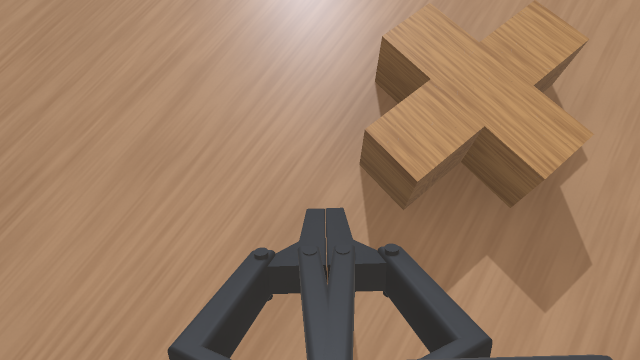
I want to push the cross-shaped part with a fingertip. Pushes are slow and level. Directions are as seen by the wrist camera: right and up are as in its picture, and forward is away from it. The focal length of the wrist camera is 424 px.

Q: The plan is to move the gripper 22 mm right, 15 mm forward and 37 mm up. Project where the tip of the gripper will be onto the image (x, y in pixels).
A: [376, 128]

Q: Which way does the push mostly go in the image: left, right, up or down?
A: up

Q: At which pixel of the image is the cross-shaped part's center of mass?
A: [469, 104]

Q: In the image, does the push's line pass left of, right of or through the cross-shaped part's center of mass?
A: Left of it

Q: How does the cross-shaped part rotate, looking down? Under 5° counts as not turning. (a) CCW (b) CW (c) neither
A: b

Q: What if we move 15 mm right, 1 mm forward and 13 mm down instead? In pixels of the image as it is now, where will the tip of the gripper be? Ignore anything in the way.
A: [364, 254]

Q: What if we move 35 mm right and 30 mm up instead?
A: [416, 141]
